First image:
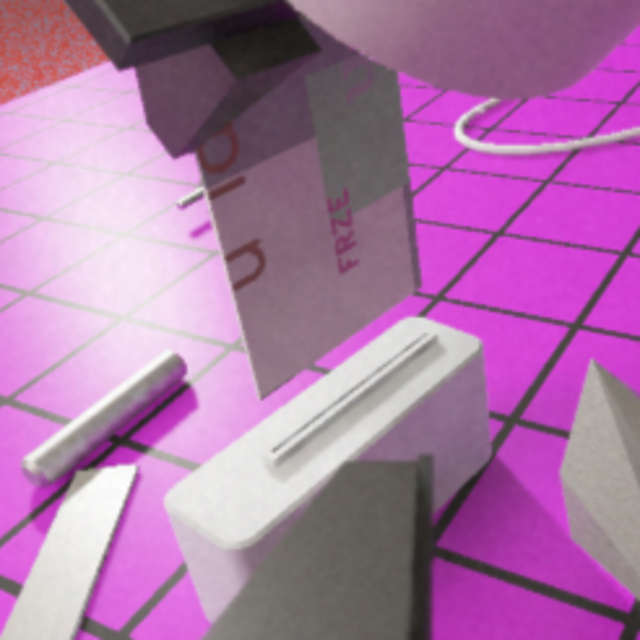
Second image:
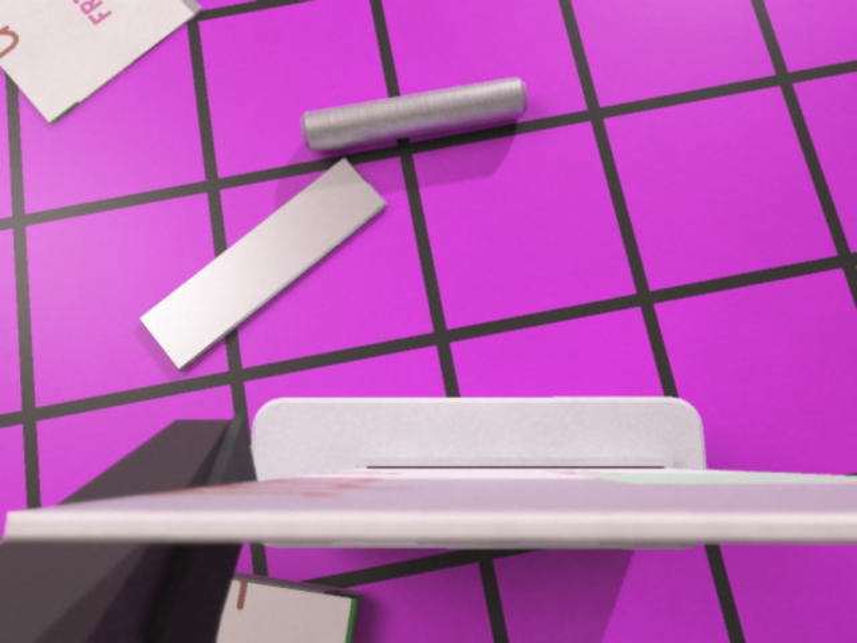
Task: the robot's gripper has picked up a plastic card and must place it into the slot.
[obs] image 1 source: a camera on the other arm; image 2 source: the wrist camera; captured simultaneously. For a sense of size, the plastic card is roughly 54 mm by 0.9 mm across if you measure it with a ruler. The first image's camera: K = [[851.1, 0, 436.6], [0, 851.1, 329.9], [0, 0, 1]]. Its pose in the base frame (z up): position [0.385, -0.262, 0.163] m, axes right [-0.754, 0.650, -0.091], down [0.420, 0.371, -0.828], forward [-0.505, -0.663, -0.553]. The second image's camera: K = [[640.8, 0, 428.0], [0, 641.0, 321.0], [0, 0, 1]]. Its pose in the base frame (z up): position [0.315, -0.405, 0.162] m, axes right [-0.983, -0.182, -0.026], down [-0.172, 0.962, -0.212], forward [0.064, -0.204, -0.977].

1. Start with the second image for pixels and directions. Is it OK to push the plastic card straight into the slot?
Yes. It's lined up and straight, so slide it straight in.
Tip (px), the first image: (347, 339)
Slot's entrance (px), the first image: (356, 387)
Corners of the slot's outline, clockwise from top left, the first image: (272, 448), (423, 333), (427, 335), (276, 451)
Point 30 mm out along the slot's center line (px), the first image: (336, 280)
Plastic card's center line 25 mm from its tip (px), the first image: (330, 243)
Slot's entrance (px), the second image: (515, 470)
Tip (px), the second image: (524, 471)
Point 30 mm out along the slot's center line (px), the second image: (538, 473)
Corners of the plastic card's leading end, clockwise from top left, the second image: (367, 468), (683, 469), (684, 474), (367, 474)
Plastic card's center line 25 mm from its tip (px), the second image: (548, 475)
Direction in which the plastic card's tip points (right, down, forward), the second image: [0.03, 0.21, 0.98]
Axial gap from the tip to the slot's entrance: 14.1 mm
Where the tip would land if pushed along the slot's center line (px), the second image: (515, 470)
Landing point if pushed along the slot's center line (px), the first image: (356, 387)
